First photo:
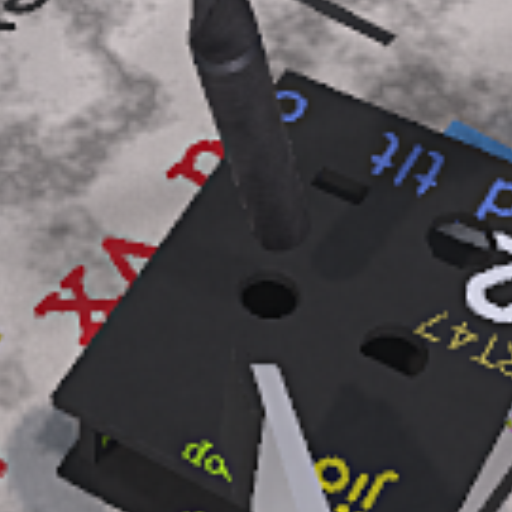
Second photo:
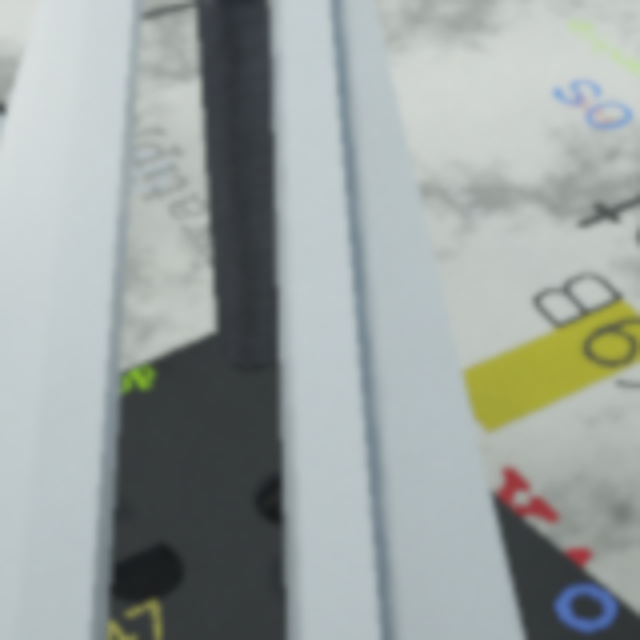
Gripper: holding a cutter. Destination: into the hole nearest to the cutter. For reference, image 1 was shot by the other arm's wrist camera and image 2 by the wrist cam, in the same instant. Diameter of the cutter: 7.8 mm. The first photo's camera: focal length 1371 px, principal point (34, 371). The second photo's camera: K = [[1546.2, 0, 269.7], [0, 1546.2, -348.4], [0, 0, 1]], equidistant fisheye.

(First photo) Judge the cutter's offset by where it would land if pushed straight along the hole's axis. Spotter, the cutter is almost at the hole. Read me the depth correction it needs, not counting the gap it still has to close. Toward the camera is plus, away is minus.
-4.0 mm
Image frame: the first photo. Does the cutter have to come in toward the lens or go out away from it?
out
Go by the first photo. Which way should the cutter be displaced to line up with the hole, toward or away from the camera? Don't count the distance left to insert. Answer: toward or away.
away
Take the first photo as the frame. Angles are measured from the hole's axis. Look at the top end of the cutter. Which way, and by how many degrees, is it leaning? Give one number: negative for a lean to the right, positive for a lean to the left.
+12.8°
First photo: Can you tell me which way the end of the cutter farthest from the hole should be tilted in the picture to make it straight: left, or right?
Right
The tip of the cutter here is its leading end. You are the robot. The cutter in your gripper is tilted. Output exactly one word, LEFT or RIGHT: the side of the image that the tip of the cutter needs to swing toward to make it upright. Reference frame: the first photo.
LEFT
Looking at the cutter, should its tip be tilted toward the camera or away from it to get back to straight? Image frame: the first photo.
toward
